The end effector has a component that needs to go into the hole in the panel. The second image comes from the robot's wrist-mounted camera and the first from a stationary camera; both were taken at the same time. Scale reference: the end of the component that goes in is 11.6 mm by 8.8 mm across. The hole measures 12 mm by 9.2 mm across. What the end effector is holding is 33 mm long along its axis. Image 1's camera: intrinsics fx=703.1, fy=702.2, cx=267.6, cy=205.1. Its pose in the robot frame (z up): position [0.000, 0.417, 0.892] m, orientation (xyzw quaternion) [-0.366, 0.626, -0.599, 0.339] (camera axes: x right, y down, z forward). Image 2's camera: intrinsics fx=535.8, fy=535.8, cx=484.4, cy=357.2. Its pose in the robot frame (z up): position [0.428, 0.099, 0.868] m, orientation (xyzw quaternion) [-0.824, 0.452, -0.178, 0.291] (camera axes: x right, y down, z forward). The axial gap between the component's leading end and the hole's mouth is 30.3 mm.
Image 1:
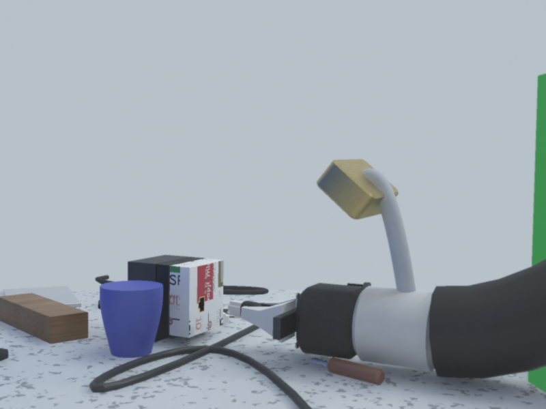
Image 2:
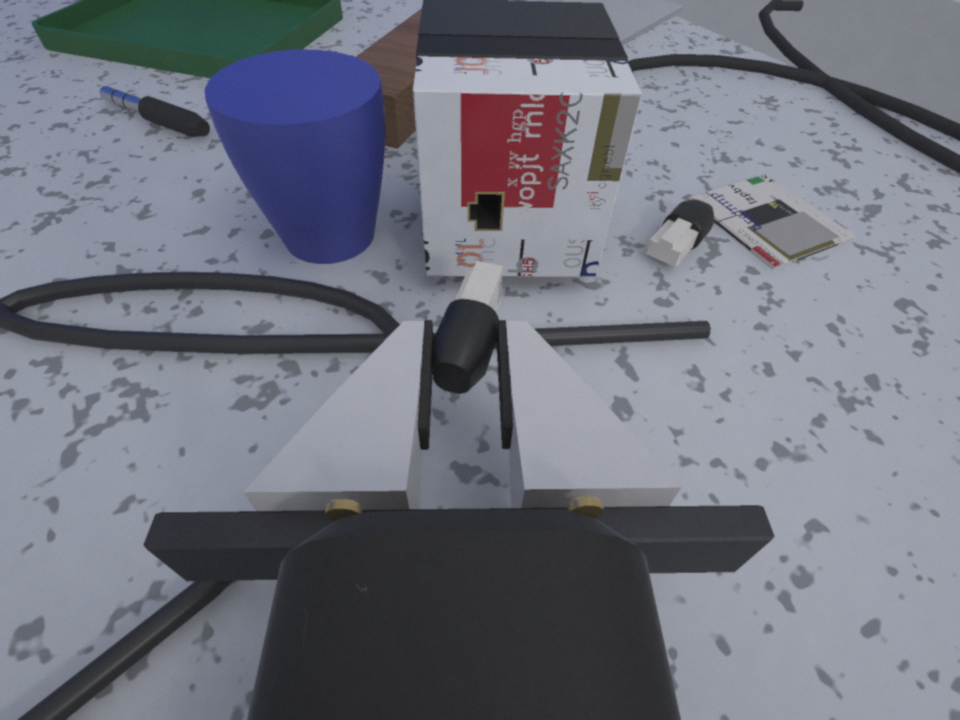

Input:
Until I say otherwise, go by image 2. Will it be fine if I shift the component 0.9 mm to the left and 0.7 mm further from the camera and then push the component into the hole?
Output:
Not yet. That move goes the wrong way. Tilt the component's rear end 16.0° to the right, pivoting on its tip. Move the component 0.9 mm to the right and 0.7 mm further from the camera. Then push it straight in.

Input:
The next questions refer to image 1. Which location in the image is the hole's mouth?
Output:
(202, 304)

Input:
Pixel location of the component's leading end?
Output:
(232, 307)

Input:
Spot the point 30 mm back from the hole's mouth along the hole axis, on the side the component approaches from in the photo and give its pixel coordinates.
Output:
(232, 307)

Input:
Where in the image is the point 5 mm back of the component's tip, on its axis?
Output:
(236, 308)

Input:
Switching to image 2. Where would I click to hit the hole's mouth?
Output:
(489, 212)

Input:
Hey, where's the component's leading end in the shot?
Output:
(489, 280)

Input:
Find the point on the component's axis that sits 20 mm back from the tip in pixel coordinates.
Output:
(467, 336)

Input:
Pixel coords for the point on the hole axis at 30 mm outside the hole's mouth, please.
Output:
(492, 282)

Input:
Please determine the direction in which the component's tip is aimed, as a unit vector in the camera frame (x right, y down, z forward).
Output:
[0.25, -0.73, 0.63]

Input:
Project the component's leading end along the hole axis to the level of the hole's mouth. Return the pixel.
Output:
(486, 210)

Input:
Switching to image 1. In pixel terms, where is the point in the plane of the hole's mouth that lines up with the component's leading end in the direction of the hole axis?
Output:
(201, 303)

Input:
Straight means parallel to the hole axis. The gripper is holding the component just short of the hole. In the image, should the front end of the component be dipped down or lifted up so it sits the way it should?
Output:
down

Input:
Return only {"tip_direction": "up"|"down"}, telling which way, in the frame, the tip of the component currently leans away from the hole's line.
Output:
{"tip_direction": "up"}
